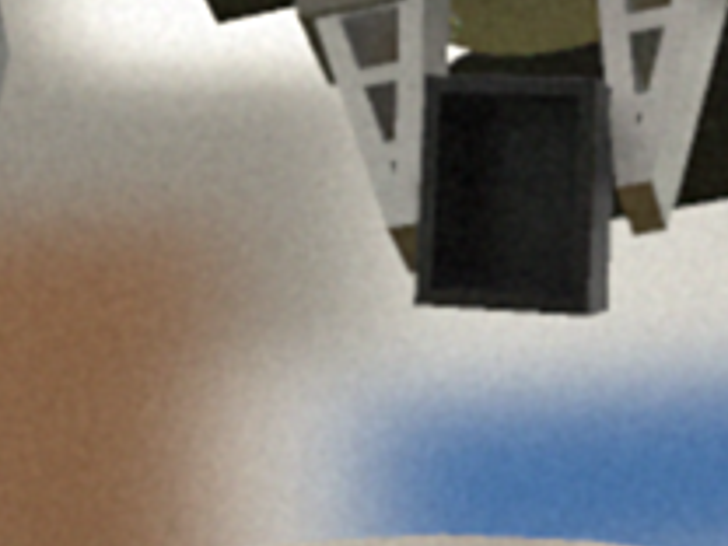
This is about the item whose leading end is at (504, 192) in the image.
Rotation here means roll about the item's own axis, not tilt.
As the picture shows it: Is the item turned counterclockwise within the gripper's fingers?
No

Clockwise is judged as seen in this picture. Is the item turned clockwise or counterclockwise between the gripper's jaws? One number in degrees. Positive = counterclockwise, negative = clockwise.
-13

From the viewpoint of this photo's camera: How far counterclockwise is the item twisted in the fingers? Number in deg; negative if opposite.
-13
